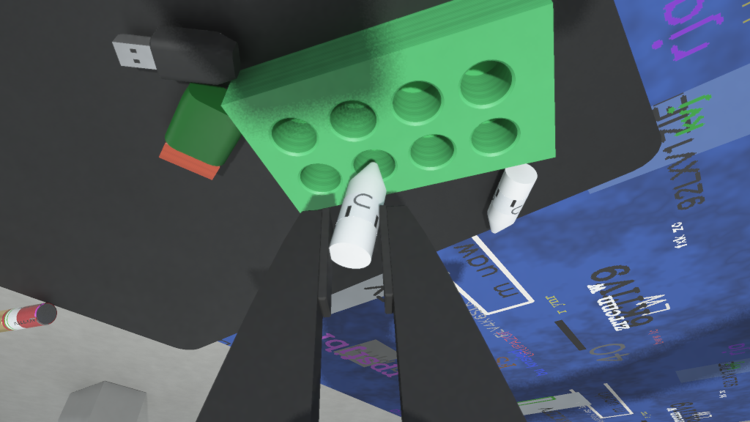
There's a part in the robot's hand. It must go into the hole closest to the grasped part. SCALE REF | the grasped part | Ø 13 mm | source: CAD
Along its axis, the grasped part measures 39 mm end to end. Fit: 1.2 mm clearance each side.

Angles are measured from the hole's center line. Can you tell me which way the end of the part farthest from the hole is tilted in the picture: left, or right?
Left
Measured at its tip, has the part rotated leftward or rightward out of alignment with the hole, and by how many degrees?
Rightward, 10°
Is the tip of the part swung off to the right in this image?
Yes.
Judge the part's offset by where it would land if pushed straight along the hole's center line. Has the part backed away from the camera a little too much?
No
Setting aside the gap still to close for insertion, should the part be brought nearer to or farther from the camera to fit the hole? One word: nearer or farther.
farther
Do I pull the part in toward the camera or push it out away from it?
Push it out away from the camera, 3.3 mm.
